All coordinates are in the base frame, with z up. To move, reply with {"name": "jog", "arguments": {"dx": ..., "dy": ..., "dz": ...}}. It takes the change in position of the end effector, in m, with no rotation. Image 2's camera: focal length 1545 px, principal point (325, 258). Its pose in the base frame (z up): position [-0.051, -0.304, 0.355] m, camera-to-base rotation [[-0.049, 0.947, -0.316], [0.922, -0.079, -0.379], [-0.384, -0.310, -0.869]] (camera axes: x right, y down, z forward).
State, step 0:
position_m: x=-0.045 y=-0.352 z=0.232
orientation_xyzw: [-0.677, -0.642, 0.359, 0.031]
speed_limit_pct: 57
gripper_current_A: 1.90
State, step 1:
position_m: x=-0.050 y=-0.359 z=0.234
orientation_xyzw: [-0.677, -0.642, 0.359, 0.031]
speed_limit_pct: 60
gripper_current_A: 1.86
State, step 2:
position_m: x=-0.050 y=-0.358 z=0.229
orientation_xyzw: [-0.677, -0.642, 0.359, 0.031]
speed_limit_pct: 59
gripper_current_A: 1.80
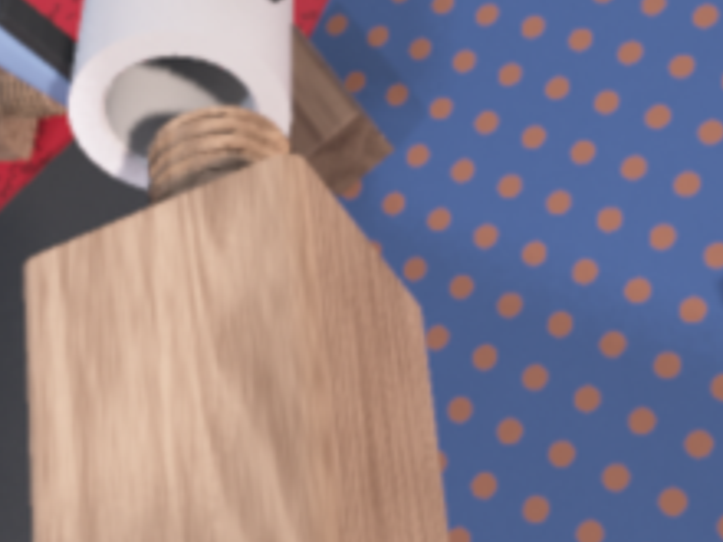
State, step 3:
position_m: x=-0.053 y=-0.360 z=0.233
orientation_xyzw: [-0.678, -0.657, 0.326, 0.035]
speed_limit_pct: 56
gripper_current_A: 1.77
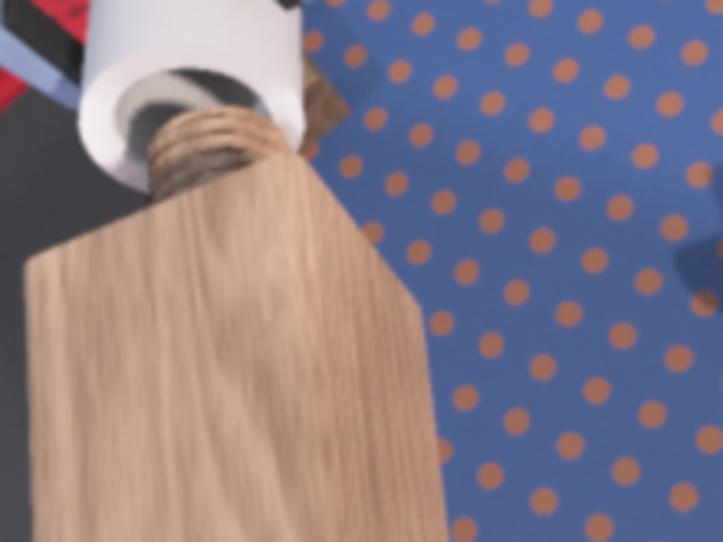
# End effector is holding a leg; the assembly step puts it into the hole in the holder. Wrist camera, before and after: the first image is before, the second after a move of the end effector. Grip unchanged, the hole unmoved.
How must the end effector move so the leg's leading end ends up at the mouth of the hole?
{"name": "jog", "arguments": {"dx": -0.004, "dy": -0.004, "dz": 0.000}}
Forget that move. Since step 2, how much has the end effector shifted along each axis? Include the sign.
x=-0.003 y=-0.002 z=0.004
